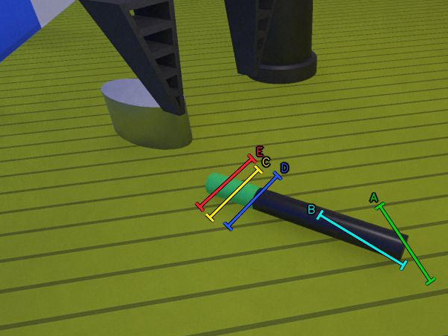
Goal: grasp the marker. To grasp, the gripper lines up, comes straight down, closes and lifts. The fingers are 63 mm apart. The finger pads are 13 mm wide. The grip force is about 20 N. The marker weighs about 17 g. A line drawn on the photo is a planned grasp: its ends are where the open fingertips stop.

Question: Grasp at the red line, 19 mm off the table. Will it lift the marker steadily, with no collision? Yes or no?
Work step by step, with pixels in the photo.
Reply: Open fingertips: (199, 206) and (252, 158)
Way in: clear.
Between the pads: nothing. They close 3 mm short of it.
Answer: No
